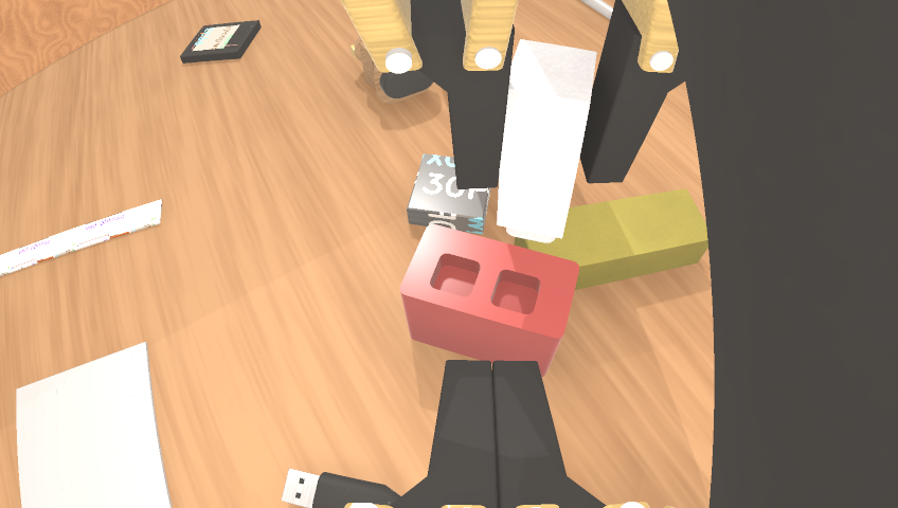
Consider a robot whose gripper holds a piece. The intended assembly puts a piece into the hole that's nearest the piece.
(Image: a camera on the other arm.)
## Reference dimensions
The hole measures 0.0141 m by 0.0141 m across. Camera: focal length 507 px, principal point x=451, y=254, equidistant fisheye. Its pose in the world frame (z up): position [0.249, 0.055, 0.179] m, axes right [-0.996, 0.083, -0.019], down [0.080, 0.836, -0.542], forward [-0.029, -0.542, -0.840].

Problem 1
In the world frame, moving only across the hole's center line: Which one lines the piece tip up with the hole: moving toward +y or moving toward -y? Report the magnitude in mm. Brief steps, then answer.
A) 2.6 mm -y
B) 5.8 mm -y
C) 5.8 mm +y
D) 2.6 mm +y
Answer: Move to the right ≈ -1.2 mm, along [-0.95, 0.31, 0.00]
Move further from the camera ≈ -6.5 mm, along [-0.31, -0.95, 0.00]
y: -1.2 × 0.31 + -6.5 × -0.95 = 5.8 mm
Answer: C

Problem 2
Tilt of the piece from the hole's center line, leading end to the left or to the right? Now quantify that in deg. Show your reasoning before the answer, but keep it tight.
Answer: Leading end at x=533, y=221
50 mm back along its center line: x=552, y=70
If it were straight, that would be at x=558, y=76
The difference has a component of 7.0 px to the left
At about 4.87 px/mm, that's 7.0 / 4.87 = 1.4 mm
Its top leans asin(1.4 / 50) = 2° that way, so its leading end points to the right
Answer: Right, 2°

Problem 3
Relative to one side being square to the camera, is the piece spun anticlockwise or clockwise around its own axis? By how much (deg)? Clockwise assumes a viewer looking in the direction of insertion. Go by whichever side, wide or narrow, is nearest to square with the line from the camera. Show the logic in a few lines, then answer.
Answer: Across its leading end, its midline runs from x=510, y=216 to x=556, y=226
Square to the camera, that would run from x=510, y=218 to x=556, y=224
So it's rolled about 4° clockwise
Answer: Clockwise, 4°

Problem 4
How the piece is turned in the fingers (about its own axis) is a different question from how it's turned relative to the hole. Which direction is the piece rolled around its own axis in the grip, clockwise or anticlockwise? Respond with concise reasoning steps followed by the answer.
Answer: Across its leading end, its midline runs from x=510, y=216 to x=556, y=226
Square in the fingers, that would run from x=510, y=223 to x=556, y=219
So it's rolled about 20° clockwise
Answer: Clockwise

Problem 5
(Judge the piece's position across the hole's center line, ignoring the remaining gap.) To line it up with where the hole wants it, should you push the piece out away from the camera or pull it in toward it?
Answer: Pull in

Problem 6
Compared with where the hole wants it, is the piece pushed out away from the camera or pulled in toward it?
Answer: Pushed out

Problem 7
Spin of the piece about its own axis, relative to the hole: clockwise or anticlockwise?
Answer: Anticlockwise

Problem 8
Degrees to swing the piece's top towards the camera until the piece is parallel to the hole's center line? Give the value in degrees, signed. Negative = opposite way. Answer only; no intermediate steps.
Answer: 2

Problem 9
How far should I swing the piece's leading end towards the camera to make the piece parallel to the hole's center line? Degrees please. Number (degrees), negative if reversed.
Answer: -2

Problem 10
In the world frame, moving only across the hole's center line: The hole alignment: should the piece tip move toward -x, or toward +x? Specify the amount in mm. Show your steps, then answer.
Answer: Move to the right ≈ -1.2 mm, along [-0.95, 0.31, 0.00]
Move further from the camera ≈ -6.5 mm, along [-0.31, -0.95, 0.00]
x: -1.2 × -0.95 + -6.5 × -0.31 = 3.2 mm
Answer: +x, 3.2 mm

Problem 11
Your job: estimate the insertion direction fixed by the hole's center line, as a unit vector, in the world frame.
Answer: [0.00, 0.00, -1.00]

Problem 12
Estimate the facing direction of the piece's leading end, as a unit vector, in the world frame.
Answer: [-0.02, 0.04, -1.00]

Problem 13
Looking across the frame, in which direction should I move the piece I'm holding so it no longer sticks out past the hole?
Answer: To the left.

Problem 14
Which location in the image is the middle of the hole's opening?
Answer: x=516, y=291

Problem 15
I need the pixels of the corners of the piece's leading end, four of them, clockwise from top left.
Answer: x=515, y=199, x=559, y=208, x=552, y=244, x=505, y=234

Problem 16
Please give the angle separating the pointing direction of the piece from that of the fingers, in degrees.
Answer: 6°

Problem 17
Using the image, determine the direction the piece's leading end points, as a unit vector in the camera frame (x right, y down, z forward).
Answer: [0.04, 0.57, 0.82]

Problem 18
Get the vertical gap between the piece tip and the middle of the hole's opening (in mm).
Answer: 29.4 mm

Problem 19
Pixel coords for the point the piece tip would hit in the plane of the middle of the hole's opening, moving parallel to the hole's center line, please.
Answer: x=523, y=275
